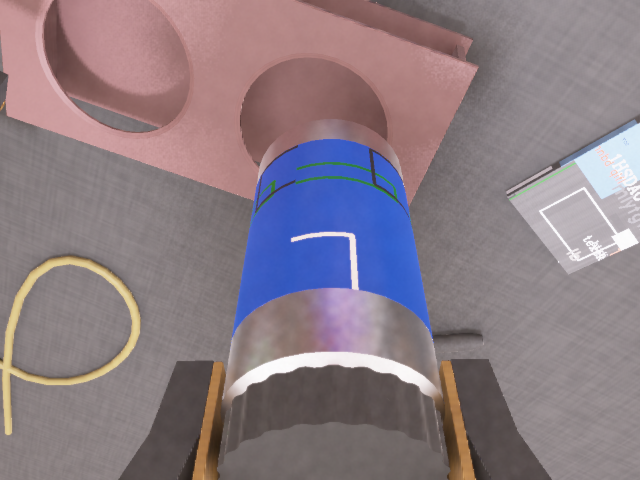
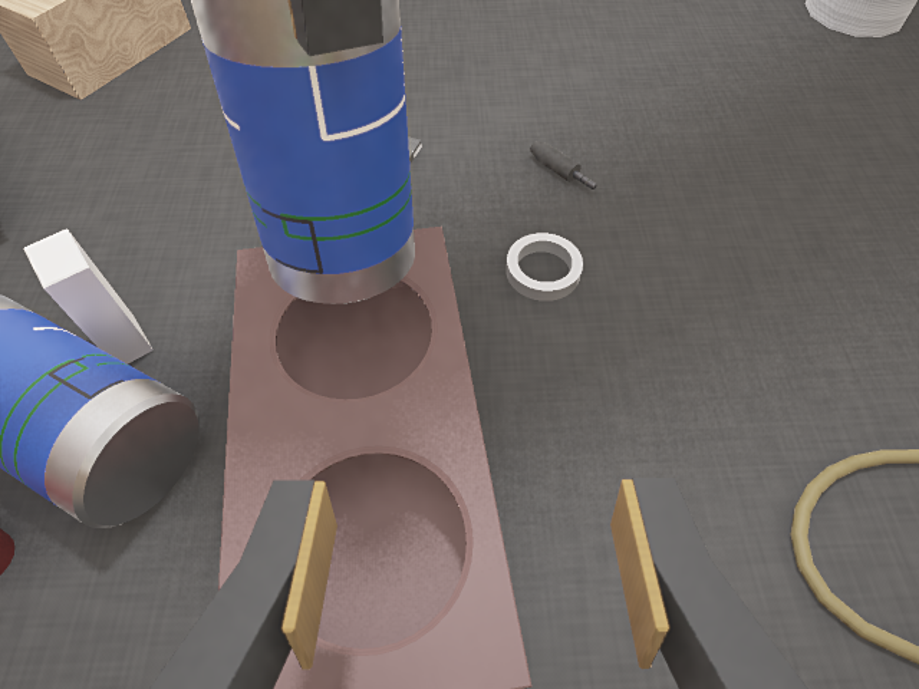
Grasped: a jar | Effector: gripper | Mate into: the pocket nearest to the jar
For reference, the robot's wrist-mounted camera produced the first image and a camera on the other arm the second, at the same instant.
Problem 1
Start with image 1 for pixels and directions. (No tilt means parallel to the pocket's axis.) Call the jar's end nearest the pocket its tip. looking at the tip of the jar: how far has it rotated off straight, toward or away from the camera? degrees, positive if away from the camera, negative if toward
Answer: -2°

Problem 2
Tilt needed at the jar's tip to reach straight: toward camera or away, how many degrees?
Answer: Away, 2°

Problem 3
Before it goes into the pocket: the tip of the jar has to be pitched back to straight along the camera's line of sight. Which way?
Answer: Away from the lens

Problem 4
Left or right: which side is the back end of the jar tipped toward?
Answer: Right

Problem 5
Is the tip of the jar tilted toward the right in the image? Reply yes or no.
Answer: no

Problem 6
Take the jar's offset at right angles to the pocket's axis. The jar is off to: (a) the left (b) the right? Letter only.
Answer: b

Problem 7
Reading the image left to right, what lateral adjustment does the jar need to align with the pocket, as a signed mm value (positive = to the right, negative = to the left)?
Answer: -11.5 mm

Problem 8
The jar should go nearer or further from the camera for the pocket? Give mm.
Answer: Nearer, 1.1 mm.

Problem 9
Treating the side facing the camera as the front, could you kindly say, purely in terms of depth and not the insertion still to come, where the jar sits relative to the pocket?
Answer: Behind it
